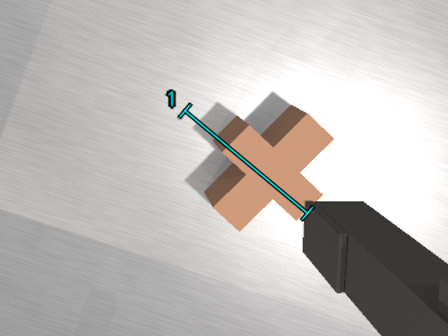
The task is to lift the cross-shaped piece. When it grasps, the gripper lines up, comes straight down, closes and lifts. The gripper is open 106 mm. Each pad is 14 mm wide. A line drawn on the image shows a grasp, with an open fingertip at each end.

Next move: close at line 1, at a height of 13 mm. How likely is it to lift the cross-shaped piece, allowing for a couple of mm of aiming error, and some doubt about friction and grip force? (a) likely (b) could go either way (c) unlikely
a
